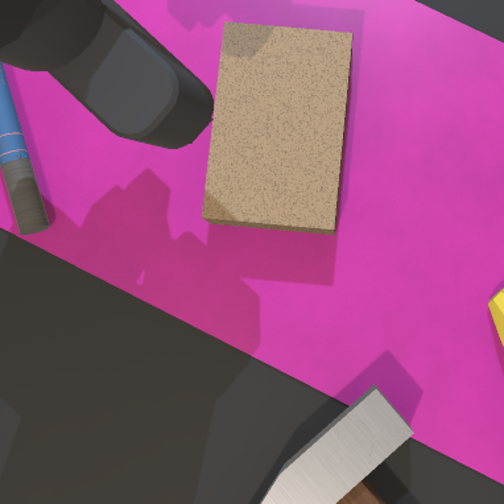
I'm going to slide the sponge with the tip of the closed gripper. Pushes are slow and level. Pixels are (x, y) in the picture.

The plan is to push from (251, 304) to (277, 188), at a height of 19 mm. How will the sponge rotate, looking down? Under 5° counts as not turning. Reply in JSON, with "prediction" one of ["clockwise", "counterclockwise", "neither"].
{"prediction": "neither"}
